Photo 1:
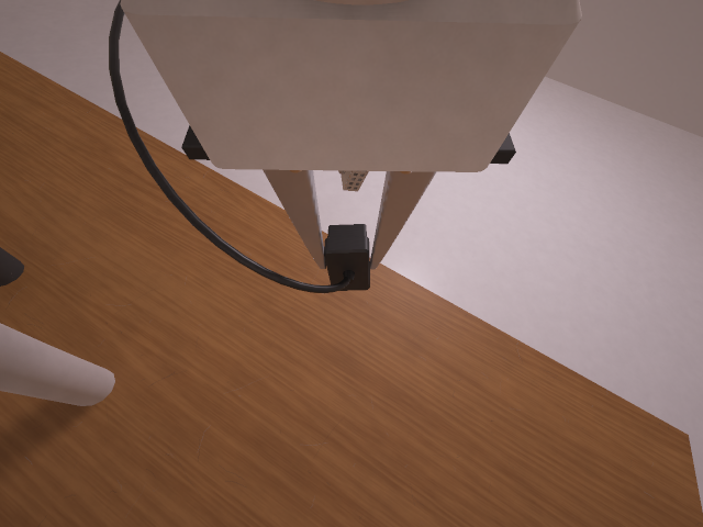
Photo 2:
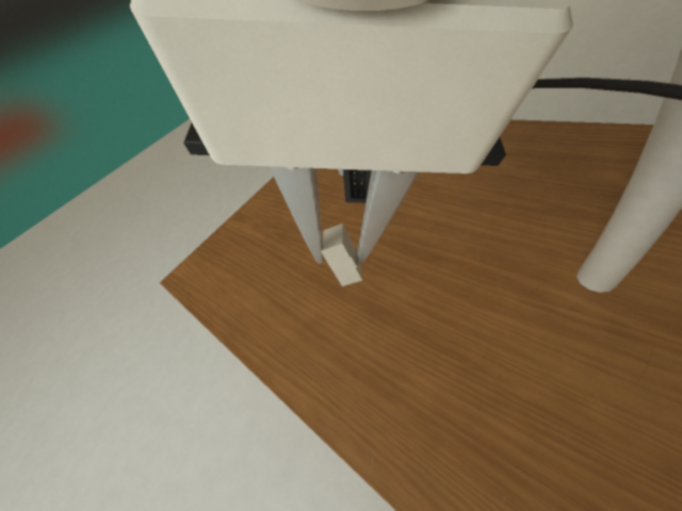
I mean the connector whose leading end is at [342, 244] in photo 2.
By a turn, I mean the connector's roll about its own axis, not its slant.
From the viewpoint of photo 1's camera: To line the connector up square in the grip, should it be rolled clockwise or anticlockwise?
anticlockwise
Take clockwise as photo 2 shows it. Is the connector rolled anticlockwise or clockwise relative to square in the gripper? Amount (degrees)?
anticlockwise, 25°
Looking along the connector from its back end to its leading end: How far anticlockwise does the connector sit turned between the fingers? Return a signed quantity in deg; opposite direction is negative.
+25
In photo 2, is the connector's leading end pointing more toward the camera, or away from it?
away
